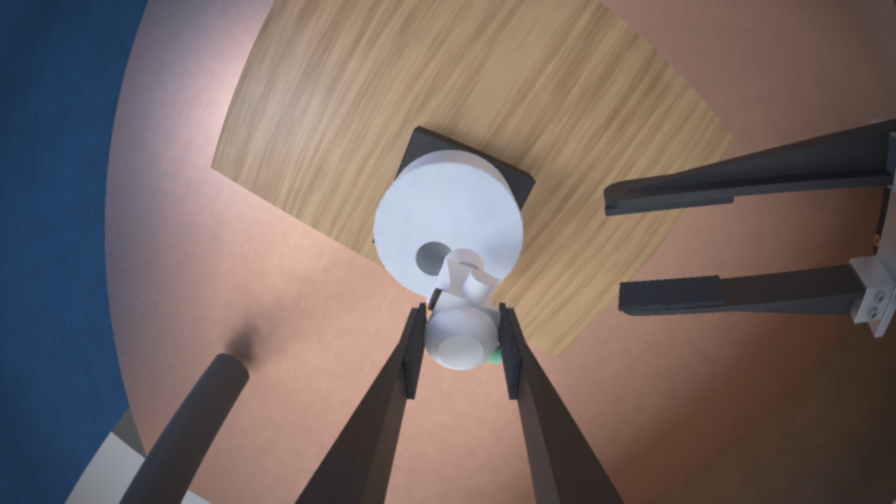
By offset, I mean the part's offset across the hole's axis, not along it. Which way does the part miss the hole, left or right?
right
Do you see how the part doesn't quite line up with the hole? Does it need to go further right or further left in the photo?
It needs to go further left.
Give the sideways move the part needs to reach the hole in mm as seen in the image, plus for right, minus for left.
-14.7 mm
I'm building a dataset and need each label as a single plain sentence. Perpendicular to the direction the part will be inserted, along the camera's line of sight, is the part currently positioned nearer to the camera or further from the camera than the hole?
It is positioned nearer to the camera.
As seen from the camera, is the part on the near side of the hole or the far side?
near
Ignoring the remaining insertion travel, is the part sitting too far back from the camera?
No.
